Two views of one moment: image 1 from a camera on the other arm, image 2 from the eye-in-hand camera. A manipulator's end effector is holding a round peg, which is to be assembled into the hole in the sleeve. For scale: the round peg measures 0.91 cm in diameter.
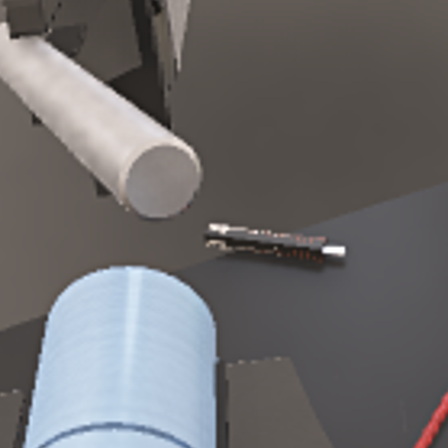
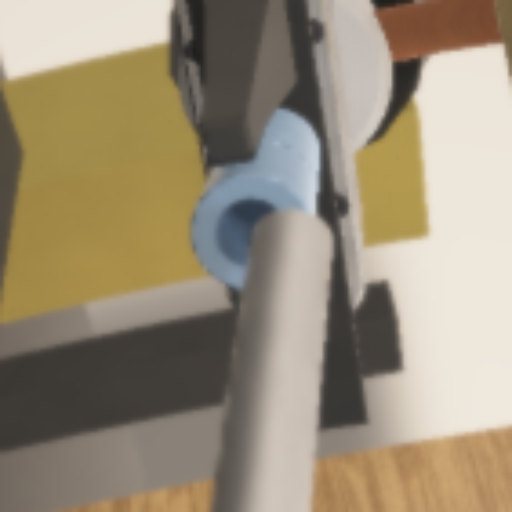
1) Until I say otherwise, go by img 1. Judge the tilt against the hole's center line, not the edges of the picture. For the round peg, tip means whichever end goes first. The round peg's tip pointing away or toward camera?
toward
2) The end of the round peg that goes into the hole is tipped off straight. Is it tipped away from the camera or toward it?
toward
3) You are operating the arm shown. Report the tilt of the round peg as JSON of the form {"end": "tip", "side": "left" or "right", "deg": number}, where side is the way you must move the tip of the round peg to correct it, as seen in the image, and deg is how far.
{"end": "tip", "side": "left", "deg": 20.2}
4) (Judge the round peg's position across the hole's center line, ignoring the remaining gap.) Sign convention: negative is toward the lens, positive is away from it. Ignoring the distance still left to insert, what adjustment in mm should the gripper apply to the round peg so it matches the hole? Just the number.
7
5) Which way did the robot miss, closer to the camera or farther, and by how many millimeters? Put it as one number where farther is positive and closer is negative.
-7 mm
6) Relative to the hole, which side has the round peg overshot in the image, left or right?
Right
